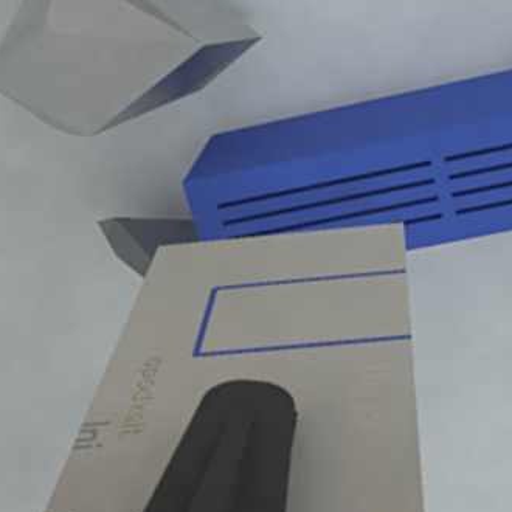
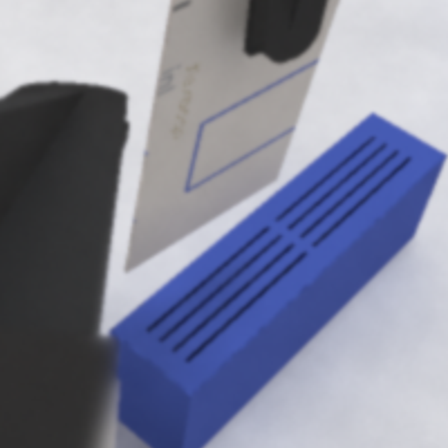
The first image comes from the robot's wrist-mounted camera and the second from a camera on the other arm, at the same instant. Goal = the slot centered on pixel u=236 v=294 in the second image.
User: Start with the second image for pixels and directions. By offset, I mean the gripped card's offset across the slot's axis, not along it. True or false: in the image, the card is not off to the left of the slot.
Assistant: False
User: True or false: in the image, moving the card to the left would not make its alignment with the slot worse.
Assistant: False
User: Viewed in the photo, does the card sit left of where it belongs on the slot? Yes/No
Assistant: Yes
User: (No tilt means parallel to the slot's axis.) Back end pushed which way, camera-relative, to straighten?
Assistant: Away from the camera.
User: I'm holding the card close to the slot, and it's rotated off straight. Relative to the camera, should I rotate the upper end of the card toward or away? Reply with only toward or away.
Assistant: away
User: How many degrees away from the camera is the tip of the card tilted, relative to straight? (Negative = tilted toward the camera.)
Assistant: 3°
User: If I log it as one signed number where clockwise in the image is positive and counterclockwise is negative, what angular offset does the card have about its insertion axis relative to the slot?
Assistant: 6°
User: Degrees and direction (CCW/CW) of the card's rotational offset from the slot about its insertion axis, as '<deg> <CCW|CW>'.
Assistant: 6 CW
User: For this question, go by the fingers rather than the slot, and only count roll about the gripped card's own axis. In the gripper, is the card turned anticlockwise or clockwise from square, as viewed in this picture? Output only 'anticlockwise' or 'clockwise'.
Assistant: anticlockwise
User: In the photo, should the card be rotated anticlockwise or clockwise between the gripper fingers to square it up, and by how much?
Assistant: It should be rotated 11° clockwise between the fingers.
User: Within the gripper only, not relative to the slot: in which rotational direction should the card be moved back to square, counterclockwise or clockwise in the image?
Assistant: Clockwise
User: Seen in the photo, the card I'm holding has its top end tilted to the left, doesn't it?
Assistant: No
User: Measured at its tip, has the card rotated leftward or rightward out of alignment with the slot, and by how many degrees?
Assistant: Leftward, 4°
